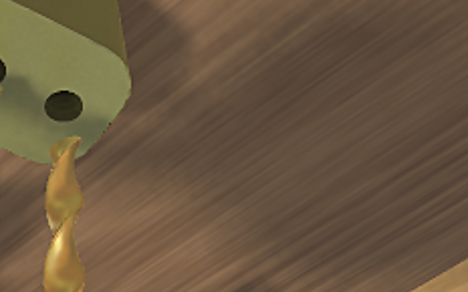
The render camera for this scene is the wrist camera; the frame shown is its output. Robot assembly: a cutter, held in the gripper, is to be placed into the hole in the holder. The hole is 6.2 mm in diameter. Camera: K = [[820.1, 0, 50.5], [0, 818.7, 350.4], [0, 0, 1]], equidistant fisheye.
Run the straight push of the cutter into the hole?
Not yet. Tilt the cutter's back end 5 degrees nearer to the camera, pivoting on its leading end. Then slide it straight in.
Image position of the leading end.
(65, 145)
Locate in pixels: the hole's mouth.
(63, 106)
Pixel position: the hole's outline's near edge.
(63, 90)
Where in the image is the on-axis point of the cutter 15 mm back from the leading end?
(65, 216)
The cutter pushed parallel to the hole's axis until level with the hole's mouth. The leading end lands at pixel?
(63, 107)
